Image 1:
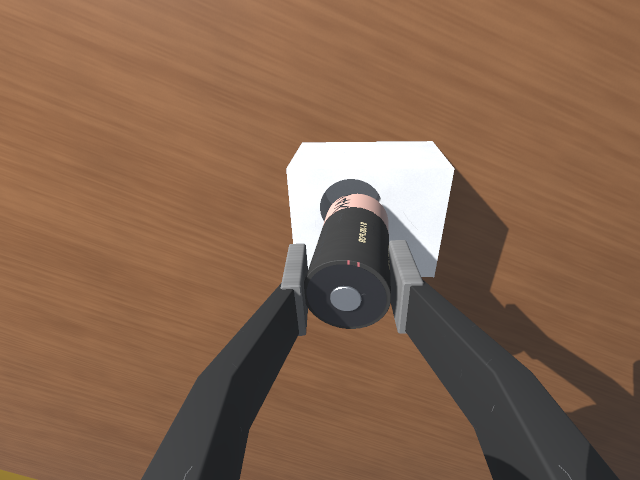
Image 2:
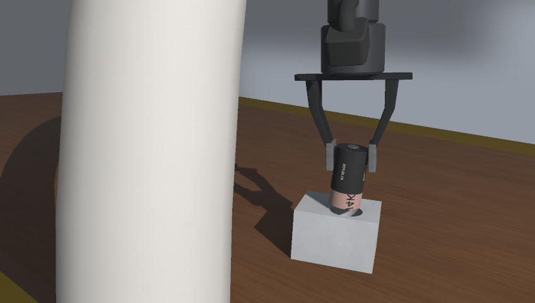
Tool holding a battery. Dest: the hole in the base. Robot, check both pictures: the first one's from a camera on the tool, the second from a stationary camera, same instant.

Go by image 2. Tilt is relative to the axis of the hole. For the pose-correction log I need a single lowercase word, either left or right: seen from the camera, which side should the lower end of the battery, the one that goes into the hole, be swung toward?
right

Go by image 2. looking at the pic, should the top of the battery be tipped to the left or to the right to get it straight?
left

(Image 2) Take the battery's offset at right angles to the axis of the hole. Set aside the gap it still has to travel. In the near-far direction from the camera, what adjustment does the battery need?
Move it nearer the camera.

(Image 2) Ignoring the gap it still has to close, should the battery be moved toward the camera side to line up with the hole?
Yes

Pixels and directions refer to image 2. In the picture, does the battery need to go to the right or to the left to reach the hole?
It needs to go to the right.

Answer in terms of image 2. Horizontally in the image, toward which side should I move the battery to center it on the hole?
The right.
